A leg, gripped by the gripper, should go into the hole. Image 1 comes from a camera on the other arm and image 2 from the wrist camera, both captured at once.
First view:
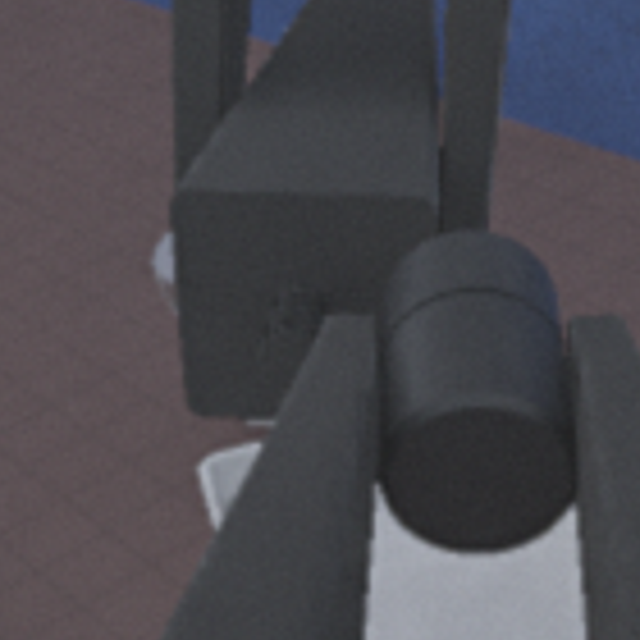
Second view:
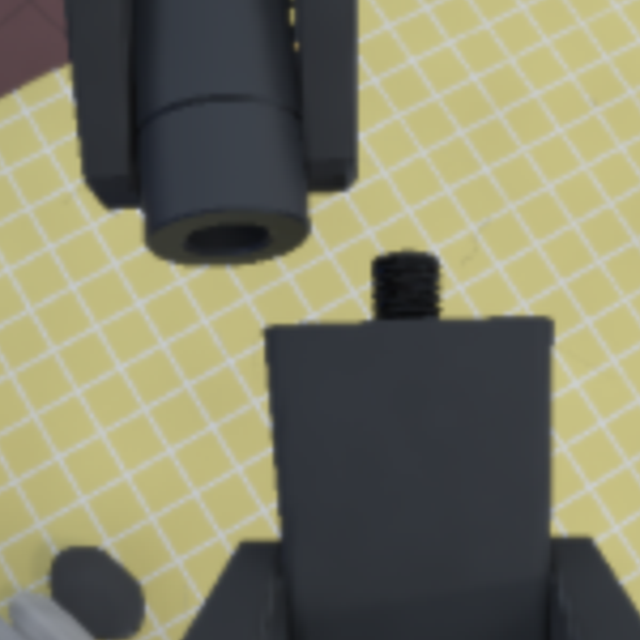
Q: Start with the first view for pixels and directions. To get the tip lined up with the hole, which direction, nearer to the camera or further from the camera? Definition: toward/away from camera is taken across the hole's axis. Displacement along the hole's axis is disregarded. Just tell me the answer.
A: nearer
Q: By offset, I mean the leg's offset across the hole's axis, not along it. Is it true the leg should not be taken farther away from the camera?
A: Yes
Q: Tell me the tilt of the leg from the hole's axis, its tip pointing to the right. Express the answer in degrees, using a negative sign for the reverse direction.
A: -4
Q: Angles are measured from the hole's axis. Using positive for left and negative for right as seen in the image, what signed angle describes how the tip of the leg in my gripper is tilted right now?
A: 4°
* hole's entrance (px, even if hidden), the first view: [470, 305]
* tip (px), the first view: [293, 363]
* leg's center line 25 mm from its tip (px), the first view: [321, 253]
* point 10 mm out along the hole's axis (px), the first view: [468, 259]
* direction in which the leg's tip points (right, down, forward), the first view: [-0.04, 0.39, -0.92]
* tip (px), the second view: [405, 261]
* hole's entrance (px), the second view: [227, 240]
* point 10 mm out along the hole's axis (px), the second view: [234, 330]
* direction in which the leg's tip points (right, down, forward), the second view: [-0.04, -0.96, 0.27]
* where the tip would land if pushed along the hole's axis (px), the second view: [403, 247]
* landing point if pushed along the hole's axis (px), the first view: [292, 372]
